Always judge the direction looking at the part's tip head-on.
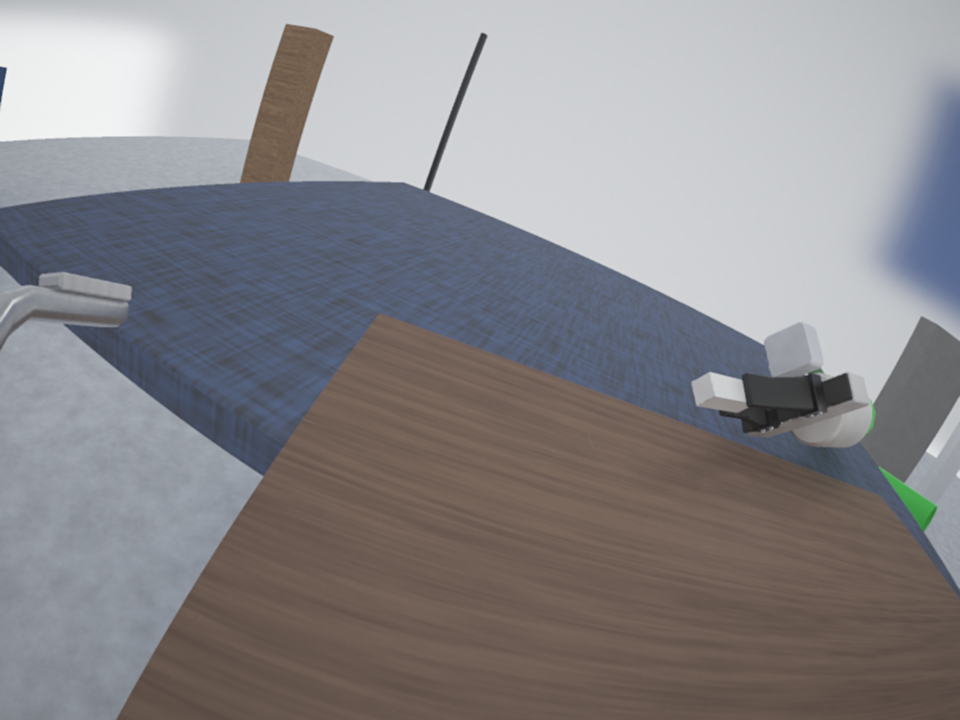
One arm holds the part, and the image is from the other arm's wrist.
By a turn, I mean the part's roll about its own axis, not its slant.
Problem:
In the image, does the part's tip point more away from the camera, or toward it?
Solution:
toward
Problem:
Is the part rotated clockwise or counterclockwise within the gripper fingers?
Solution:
counterclockwise
